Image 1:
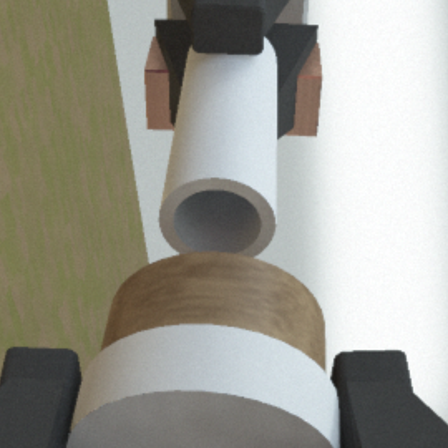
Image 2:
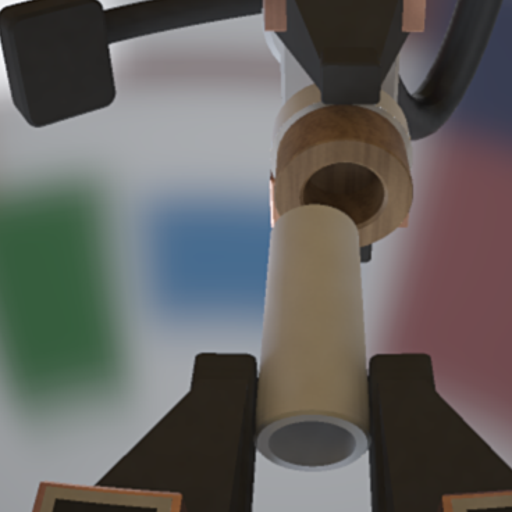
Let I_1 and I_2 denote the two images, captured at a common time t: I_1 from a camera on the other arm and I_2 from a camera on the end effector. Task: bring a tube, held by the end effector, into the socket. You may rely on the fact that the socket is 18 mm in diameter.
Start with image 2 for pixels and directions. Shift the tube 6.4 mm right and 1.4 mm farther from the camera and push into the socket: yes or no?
Yes. It's already straight, so go ahead.
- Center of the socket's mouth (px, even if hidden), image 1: (216, 327)
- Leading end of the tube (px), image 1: (217, 223)
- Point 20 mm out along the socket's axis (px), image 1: (225, 234)
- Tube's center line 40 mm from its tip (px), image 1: (230, 83)
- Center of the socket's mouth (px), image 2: (343, 197)
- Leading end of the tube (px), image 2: (314, 239)
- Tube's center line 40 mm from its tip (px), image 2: (312, 402)
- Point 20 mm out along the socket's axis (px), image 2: (347, 259)
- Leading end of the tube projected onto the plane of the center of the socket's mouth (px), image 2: (314, 193)
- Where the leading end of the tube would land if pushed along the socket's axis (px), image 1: (209, 296)
